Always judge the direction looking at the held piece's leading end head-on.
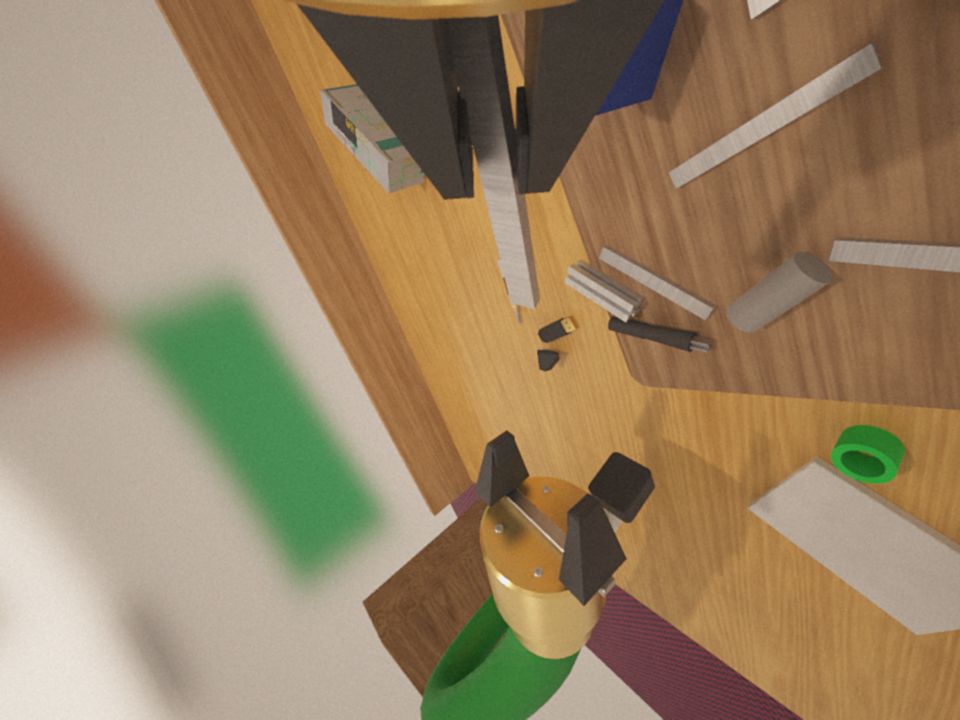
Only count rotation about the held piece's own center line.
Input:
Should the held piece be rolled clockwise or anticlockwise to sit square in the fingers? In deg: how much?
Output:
Clockwise, 30°

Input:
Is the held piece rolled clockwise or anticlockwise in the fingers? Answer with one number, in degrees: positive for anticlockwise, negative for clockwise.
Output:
30
